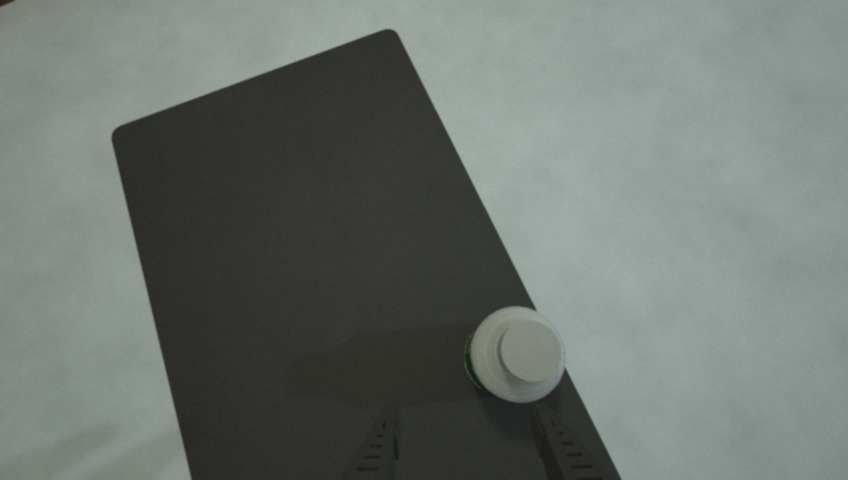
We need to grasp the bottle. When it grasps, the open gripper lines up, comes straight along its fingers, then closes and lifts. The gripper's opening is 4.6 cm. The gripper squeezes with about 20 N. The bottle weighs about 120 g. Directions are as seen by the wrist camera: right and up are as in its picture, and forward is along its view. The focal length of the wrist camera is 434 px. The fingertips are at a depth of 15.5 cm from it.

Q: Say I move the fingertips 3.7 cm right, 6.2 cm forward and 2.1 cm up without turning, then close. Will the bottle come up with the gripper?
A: Yes.
